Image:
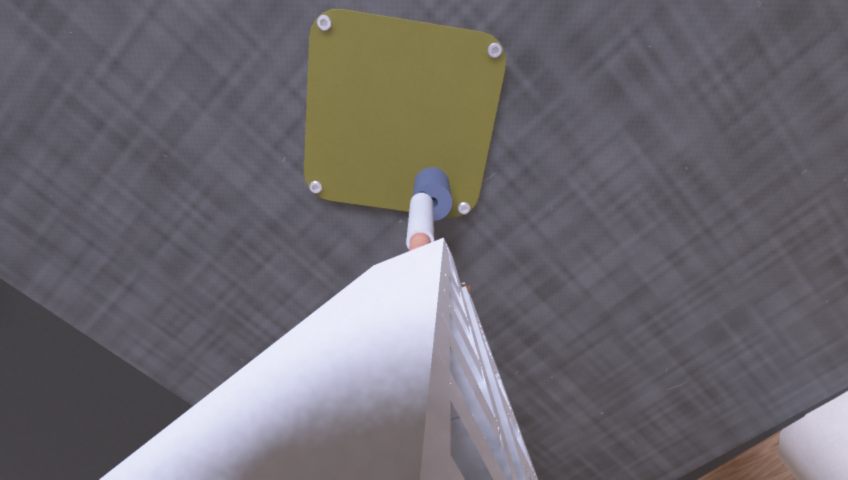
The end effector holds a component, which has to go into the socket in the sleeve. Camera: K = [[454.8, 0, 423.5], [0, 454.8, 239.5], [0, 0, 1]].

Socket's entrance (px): (432, 202)
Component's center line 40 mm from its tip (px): (420, 240)
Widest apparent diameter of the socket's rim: 11 px
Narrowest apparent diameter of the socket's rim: 11 px
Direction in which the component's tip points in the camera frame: [0.01, -0.41, 0.91]
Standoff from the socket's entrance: 3 mm
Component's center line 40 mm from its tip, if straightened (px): (420, 240)
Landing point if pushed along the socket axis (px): (422, 193)
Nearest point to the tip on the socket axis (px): (432, 205)
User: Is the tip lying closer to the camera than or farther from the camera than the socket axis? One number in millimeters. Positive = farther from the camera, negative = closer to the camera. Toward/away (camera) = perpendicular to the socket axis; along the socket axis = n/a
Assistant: -4
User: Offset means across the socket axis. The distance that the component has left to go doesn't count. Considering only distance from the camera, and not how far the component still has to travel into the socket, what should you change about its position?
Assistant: Move it farther from the camera
